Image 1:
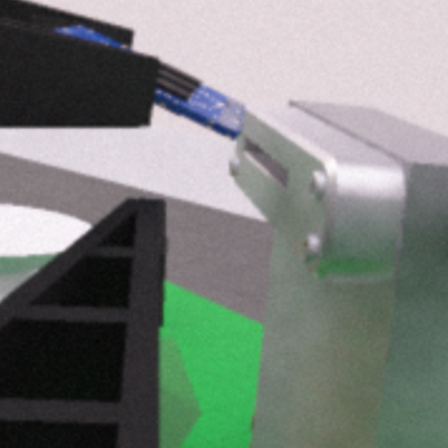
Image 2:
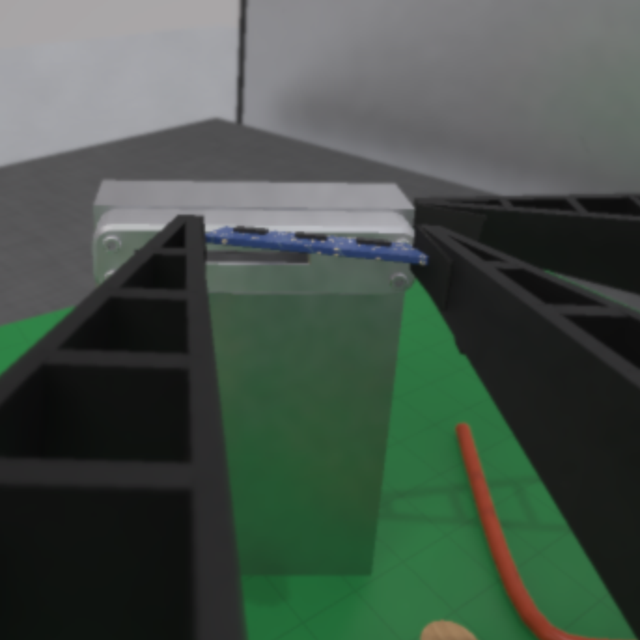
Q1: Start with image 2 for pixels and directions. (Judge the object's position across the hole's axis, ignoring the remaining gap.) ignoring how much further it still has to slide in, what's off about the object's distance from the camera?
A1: it's too close
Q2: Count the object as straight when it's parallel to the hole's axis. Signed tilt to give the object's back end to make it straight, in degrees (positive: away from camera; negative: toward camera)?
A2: +22°
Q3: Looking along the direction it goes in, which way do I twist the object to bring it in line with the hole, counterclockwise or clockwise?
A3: Twist it 2° counterclockwise.
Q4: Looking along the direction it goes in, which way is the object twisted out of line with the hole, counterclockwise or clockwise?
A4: It's twisted 2° clockwise out of line.
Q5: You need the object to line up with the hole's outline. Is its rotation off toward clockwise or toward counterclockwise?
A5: It's off toward clockwise.
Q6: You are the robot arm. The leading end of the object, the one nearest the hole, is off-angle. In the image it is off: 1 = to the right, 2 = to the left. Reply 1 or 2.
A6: 1
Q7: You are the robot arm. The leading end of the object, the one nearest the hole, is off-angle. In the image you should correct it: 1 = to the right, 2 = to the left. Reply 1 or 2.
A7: 2
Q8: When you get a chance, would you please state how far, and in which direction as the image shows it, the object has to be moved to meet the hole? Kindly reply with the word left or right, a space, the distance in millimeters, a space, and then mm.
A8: left 25 mm
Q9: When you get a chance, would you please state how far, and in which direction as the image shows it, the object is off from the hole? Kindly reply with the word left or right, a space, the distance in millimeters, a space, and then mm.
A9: right 25 mm
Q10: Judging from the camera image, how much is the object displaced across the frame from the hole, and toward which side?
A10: 25 mm toward the right
